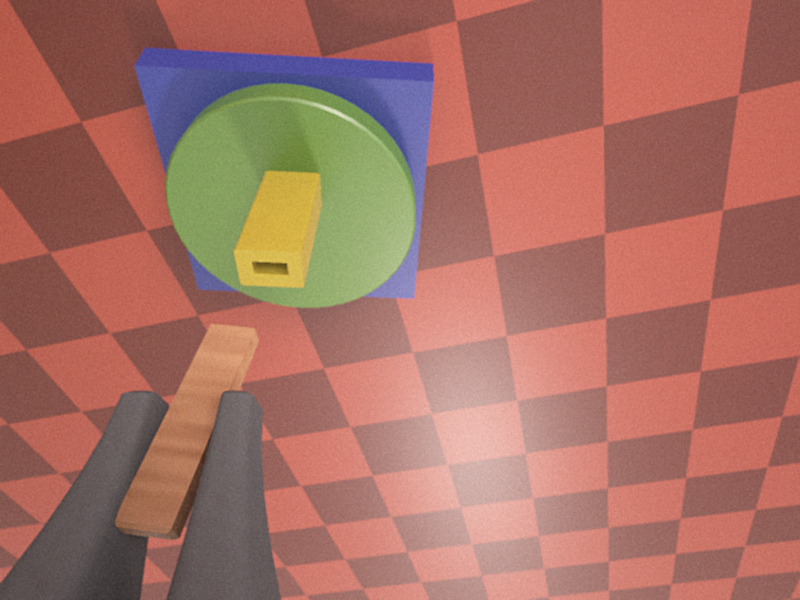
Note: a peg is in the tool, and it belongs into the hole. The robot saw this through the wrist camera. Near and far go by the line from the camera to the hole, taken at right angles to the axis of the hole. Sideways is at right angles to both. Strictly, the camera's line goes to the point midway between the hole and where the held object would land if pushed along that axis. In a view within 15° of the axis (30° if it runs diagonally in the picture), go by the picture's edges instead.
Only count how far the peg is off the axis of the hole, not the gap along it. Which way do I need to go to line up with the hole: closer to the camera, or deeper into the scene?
Deeper into the scene.
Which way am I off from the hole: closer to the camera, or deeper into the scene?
Closer to the camera.
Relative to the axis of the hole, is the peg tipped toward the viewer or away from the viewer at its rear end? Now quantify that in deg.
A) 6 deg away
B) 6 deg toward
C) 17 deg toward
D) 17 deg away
A
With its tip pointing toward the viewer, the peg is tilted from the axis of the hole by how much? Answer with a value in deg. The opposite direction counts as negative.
6
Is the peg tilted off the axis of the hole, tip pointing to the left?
no
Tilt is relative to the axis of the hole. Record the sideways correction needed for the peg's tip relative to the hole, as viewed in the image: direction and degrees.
Left, 5°
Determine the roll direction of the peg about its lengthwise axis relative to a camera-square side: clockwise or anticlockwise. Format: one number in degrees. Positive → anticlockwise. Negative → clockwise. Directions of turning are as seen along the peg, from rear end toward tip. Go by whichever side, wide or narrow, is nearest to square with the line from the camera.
27
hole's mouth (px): [269, 269]
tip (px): [236, 330]
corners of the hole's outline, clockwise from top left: [251, 262], [286, 263], [288, 275], [253, 274]
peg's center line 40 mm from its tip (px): [149, 524]
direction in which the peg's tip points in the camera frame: [0.13, -0.72, 0.68]
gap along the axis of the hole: 36.5 mm
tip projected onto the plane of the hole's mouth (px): [269, 228]
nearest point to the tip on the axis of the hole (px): [238, 371]
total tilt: 8 deg
